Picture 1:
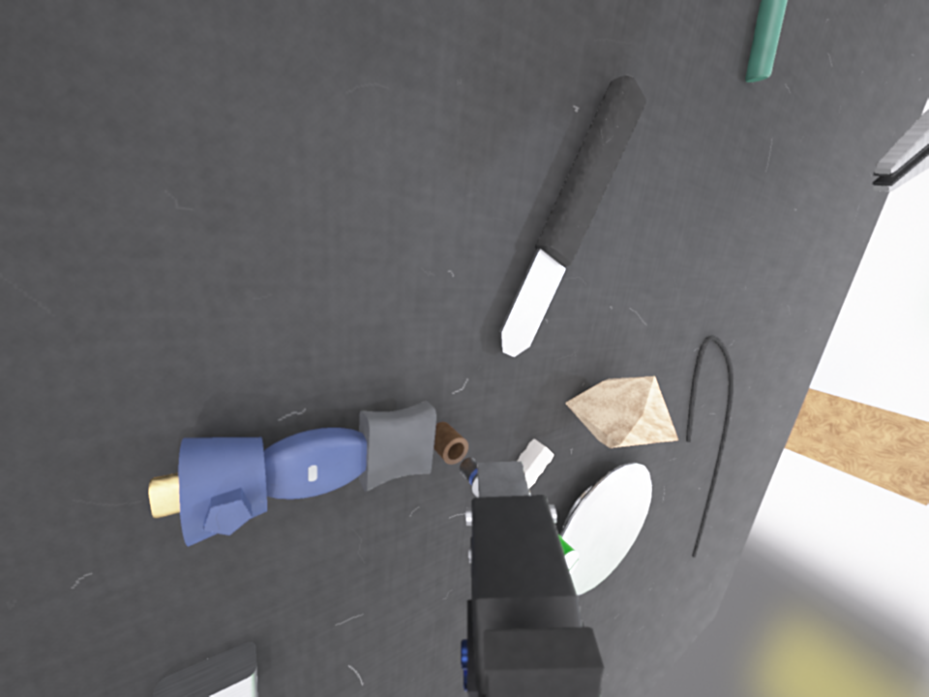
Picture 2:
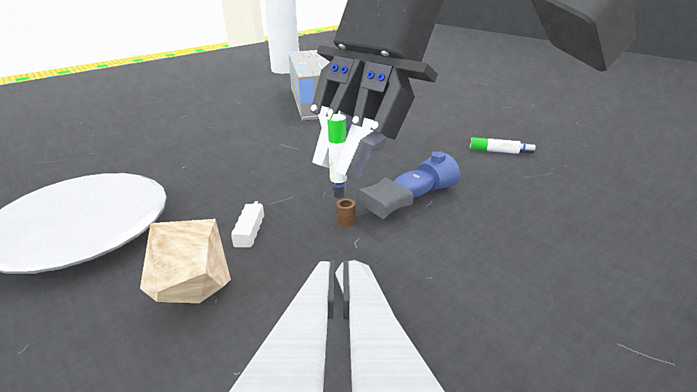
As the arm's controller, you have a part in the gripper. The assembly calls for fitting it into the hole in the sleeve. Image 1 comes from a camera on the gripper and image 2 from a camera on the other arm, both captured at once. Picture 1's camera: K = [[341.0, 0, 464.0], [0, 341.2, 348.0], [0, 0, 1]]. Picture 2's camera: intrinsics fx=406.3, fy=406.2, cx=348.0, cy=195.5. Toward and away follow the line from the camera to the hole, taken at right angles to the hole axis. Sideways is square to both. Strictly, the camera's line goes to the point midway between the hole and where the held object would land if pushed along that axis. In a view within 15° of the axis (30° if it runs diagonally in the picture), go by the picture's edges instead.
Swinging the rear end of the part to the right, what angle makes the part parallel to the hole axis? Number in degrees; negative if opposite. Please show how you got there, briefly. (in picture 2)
Leading end at x=339, y=195
50 mm back along its center line: x=336, y=128
If it were straight, that would be at x=336, y=128
The difference has a component of 0.0 px to the left
At about 1.56 px/mm, that's 0.0 / 1.56 = 0.0 mm
Its rear end leans asin(0.0 / 50) = 0° that way
Final answer: 0
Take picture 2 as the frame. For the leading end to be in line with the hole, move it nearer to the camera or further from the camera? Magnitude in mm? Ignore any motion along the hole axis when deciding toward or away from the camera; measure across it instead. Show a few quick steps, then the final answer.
Picture 2: leading end at x=339, y=195, hole at x=345, y=203
Picture 1: leading end at x=466, y=465, hole at x=456, y=451
Let g be the gap along the axis, d the offset away from picture 2's camera, and s the offset to the right in picture 2
s ≈ -4.4 mm
In picture 2 it looks 6.0 mm out along the axis: 0.84 g + 0.54 d = 6.0
In picture 1 it looks -1.0 mm across the axis (right is positive): -0.98 d - 0.19 s = -1.0
Solving: g = 5.9 mm, d = 1.9 mm
Final answer: 1.9 mm nearer
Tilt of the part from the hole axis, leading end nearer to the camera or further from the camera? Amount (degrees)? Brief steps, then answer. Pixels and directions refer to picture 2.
If it were straight, the part would be seen about 58° from end-on
It's seen about 58° from end-on
Its rear end leans 58 - 58 = 0°
Final answer: 0 degrees
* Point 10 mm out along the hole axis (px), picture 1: x=468, y=463
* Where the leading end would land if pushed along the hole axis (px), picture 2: x=339, y=202
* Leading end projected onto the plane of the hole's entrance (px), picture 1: x=459, y=457
